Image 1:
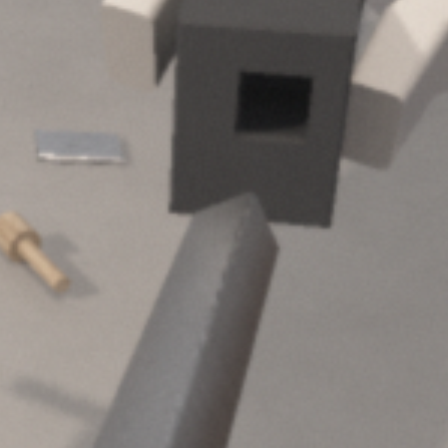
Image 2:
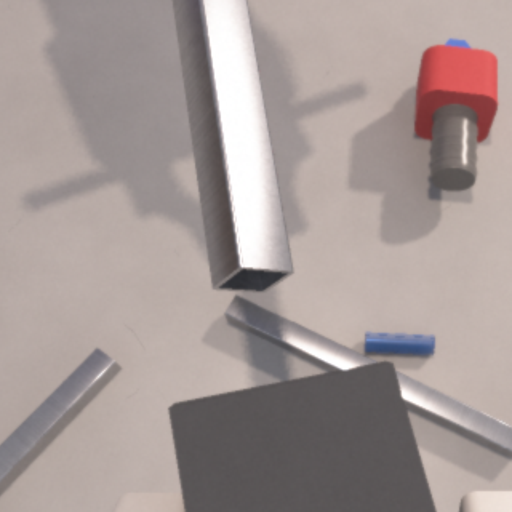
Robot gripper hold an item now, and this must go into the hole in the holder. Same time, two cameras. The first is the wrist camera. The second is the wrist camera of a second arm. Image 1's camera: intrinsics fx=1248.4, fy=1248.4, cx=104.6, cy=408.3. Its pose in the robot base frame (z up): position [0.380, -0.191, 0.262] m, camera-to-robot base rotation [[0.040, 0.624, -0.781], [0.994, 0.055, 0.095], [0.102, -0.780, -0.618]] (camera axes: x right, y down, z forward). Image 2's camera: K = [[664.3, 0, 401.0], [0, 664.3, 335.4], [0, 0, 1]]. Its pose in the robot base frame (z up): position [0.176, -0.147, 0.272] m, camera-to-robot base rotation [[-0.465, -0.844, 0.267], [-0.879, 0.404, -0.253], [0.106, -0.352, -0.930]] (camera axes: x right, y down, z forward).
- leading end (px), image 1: [235, 232]
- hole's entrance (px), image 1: [273, 108]
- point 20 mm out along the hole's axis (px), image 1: [262, 169]
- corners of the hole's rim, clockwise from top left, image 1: [239, 70], [313, 76], [305, 144], [234, 138]
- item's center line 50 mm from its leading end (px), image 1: [175, 406]
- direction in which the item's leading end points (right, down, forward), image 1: [0.22, -0.50, 0.83]
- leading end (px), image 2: [253, 280]
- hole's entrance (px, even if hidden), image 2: [266, 414]
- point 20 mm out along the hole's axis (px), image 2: [239, 287]
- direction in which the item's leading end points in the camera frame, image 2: [0.20, 0.95, -0.23]
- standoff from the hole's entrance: 24.9 mm
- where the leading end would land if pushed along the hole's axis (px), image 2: [285, 426]
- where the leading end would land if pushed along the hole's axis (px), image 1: [250, 153]
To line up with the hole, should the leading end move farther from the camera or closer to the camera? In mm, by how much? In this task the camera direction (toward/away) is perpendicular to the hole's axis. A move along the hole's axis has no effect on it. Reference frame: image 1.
closer, 8.2 mm
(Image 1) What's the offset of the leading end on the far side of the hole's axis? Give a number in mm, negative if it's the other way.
8.2
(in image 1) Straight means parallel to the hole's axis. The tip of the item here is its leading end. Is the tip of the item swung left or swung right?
It's swung right.
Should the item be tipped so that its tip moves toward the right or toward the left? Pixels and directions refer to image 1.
Its tip should move toward the left.
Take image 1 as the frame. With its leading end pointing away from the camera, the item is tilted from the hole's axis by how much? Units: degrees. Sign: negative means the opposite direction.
8
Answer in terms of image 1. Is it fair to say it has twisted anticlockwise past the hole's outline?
Yes
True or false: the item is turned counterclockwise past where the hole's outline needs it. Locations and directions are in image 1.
True
